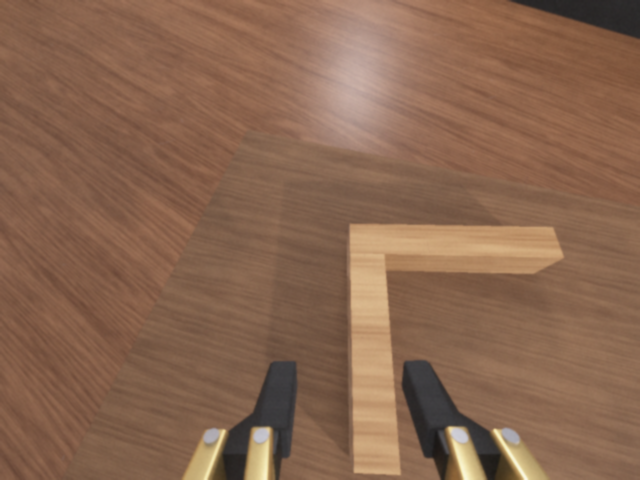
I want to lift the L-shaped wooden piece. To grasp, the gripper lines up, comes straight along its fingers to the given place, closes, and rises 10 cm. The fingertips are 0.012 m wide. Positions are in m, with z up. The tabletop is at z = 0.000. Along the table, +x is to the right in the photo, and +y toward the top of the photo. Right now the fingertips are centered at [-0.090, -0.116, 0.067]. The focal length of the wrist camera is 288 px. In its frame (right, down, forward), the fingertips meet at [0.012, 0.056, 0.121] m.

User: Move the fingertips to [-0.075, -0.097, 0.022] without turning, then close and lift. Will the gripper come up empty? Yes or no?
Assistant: No

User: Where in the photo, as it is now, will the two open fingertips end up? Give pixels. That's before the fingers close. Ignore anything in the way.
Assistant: [330, 340] and [405, 340]

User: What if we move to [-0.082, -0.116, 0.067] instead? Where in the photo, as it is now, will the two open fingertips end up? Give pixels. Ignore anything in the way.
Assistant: [317, 374] and [423, 373]

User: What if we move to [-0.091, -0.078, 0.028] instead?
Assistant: [304, 305] and [378, 305]
